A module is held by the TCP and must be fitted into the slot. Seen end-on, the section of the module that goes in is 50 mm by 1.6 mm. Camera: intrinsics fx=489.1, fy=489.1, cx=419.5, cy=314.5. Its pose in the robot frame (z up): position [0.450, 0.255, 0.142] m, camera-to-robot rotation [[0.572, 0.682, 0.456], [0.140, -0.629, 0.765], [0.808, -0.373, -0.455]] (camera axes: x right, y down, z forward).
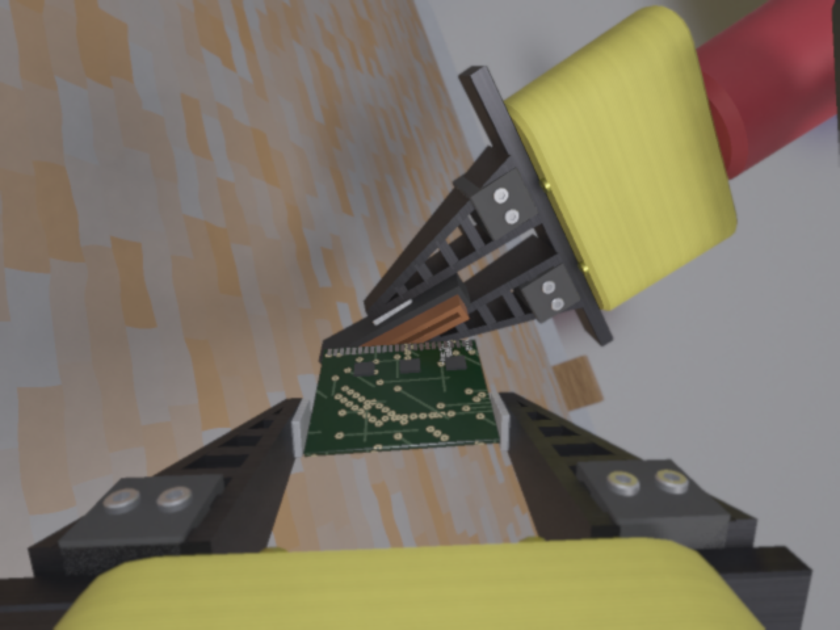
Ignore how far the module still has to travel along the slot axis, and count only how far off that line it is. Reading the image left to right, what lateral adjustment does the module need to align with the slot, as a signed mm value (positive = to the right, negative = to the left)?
-2.5 mm
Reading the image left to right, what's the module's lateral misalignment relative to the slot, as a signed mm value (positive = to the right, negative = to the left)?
+2.5 mm
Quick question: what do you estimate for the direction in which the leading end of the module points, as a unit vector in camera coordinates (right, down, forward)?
[-0.05, -0.53, 0.85]
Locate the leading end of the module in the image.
(400, 345)
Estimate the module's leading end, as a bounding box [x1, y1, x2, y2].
[325, 338, 473, 352]
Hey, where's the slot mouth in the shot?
(392, 349)
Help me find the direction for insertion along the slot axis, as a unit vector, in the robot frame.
[0.00, 0.97, -0.23]
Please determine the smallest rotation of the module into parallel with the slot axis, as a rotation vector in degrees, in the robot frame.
[0, 0, 0]
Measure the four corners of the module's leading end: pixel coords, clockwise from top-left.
(325, 348), (473, 338), (473, 342), (326, 352)
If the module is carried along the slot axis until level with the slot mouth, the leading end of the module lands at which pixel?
(400, 345)
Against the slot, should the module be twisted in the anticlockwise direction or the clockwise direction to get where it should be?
anticlockwise
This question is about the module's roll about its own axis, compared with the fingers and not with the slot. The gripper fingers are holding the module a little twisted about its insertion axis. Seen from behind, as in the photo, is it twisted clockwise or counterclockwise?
Counterclockwise
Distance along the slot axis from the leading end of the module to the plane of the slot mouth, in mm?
0.1 mm
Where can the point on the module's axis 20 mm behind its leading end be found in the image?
(400, 385)
